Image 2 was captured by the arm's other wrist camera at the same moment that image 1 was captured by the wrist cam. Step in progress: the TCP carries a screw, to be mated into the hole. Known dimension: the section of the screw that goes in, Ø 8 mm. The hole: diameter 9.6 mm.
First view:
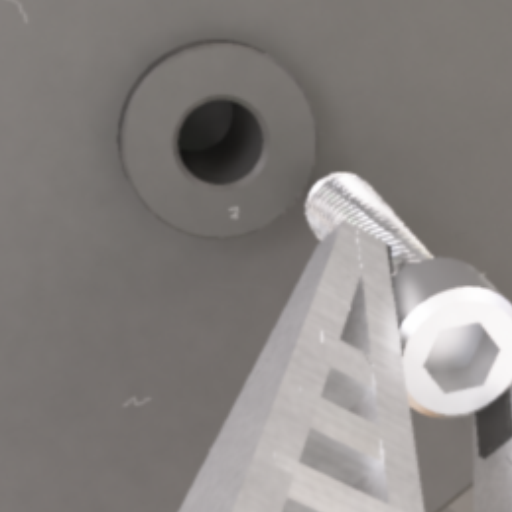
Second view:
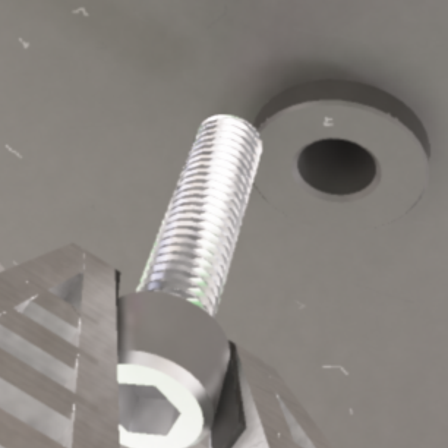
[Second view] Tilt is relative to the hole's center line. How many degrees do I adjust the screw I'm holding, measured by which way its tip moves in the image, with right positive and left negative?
-3°
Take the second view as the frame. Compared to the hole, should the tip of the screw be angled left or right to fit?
Left.
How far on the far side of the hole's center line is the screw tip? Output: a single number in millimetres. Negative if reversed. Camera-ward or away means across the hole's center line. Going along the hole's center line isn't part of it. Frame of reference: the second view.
-5.5
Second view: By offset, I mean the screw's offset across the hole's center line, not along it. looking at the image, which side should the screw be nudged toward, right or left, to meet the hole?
right
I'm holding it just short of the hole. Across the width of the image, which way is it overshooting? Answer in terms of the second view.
To the left.
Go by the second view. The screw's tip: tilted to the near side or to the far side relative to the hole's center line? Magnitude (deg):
far side, 7°
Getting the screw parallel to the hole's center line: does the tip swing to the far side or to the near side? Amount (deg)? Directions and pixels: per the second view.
near side, 7°
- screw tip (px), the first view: (339, 205)
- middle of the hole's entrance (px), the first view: (221, 143)
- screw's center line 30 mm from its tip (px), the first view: (425, 312)
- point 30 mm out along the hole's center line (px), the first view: (272, 200)
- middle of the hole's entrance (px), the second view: (336, 171)
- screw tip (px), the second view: (229, 140)
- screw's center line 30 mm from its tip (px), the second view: (168, 326)
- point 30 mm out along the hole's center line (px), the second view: (313, 381)
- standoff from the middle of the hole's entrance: 3.7 mm
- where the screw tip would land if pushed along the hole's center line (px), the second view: (234, 119)
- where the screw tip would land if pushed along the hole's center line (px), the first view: (331, 198)
